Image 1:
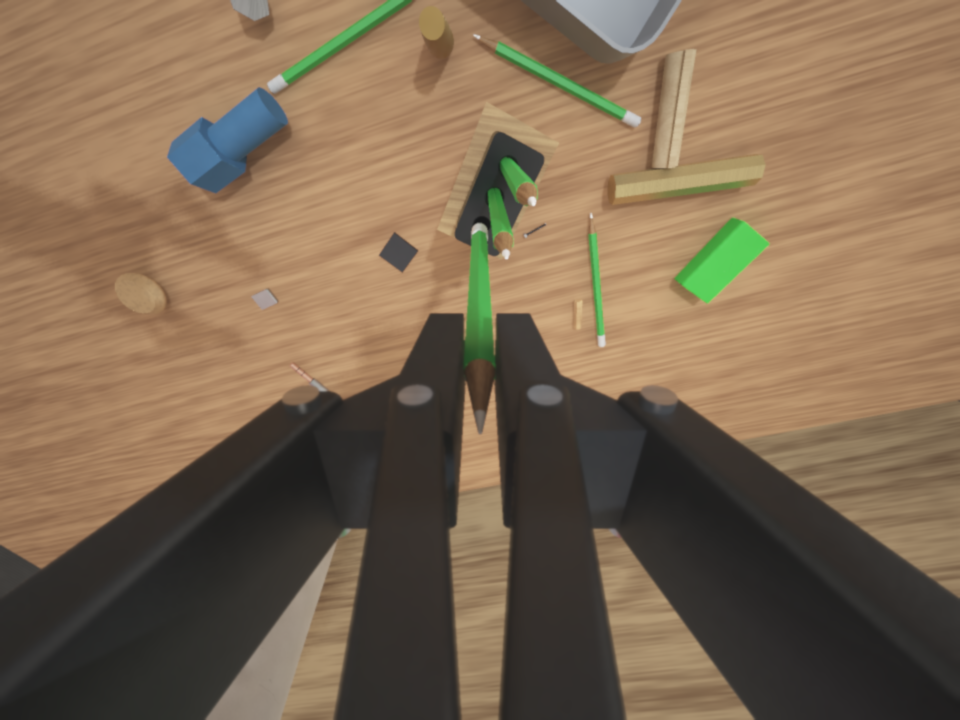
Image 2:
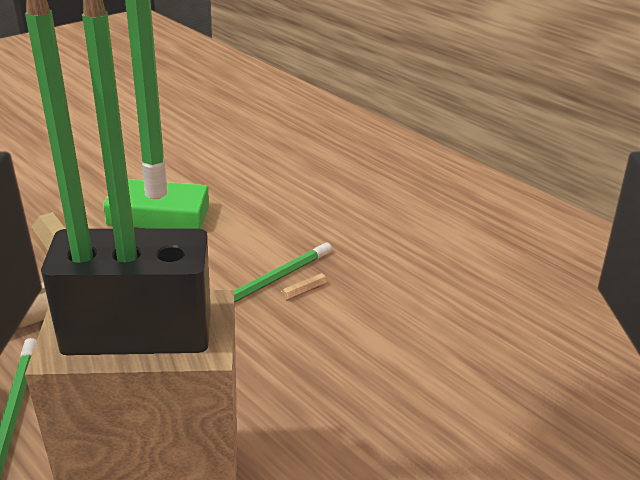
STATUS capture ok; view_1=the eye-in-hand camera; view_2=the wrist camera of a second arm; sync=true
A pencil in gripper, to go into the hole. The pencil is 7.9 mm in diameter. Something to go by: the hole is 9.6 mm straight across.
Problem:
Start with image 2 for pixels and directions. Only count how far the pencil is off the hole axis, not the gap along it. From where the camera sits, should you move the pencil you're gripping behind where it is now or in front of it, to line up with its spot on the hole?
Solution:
Behind
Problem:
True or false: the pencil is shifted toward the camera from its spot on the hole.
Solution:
True
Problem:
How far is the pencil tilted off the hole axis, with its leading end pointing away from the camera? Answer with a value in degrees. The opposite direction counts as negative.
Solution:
0
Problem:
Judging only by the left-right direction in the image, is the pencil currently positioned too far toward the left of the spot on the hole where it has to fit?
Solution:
Yes
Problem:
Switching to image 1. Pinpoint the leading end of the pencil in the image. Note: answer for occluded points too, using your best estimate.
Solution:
(479, 231)
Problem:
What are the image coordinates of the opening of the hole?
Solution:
(481, 226)
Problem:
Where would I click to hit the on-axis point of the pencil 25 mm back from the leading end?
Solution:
(479, 244)
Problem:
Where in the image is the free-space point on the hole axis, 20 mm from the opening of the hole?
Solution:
(482, 234)
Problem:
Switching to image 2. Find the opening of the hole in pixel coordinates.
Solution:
(170, 253)
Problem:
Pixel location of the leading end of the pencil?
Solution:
(156, 195)
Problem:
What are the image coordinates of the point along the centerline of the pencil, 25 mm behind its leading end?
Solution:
(150, 132)
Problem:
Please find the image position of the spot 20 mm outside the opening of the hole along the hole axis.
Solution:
(167, 209)
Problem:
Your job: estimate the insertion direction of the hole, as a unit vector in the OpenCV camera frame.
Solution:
[-0.06, 0.81, 0.59]
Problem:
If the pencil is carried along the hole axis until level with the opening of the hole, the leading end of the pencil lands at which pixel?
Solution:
(162, 257)
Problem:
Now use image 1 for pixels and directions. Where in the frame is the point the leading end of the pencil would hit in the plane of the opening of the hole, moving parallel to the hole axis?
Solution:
(479, 219)
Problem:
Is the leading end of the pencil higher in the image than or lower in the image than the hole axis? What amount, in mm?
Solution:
4 mm higher
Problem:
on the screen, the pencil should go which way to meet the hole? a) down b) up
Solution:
a
